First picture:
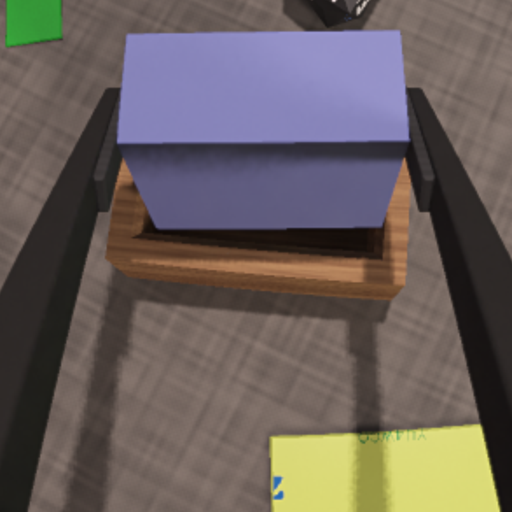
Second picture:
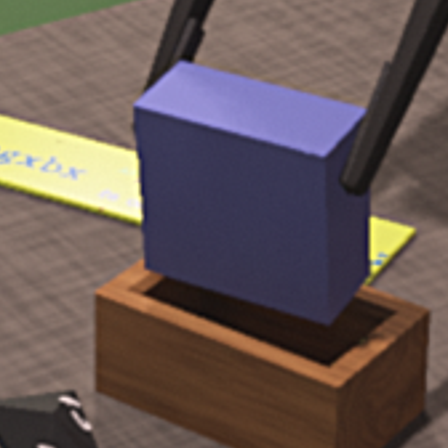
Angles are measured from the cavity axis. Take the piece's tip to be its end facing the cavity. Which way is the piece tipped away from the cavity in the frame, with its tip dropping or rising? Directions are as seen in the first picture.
dropping

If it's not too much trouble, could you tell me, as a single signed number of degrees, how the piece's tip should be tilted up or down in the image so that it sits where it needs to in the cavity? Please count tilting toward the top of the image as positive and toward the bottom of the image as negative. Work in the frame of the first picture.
+6°

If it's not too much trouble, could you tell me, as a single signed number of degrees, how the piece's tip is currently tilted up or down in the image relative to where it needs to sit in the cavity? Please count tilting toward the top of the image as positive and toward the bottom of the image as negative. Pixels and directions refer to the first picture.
-6°

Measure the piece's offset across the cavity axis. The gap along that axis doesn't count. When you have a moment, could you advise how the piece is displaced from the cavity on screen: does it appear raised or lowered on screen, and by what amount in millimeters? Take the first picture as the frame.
Lowered, 1 mm

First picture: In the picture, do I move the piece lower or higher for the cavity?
Move it higher in the picture.

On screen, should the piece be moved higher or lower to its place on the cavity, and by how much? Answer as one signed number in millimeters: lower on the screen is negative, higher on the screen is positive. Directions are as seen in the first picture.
+1 mm

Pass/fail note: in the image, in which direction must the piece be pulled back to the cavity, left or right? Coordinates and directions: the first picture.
Left

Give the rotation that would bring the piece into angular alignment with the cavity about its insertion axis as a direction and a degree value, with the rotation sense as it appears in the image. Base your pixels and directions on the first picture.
clockwise 5 deg

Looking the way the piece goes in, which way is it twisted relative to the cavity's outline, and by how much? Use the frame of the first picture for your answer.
Counterclockwise, 5°

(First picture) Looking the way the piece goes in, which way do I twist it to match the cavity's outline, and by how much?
Clockwise, 5°
